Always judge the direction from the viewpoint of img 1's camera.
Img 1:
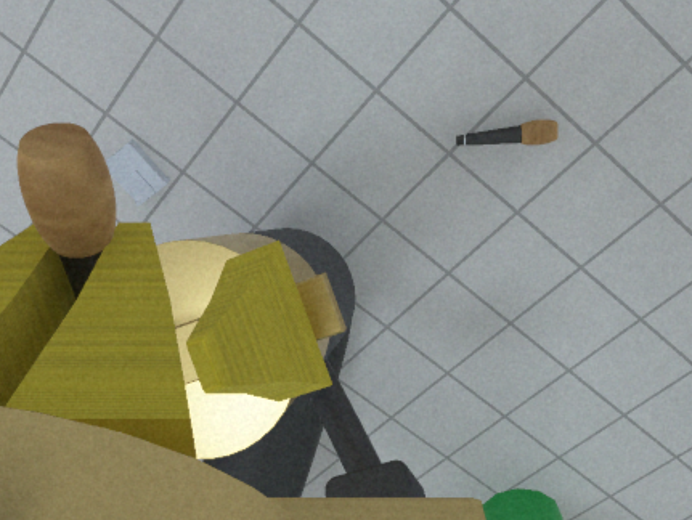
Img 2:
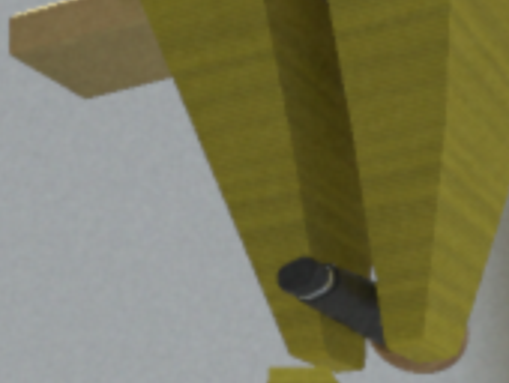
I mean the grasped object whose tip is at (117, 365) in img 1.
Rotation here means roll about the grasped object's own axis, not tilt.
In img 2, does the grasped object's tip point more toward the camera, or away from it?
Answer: toward
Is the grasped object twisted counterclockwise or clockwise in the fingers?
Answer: clockwise
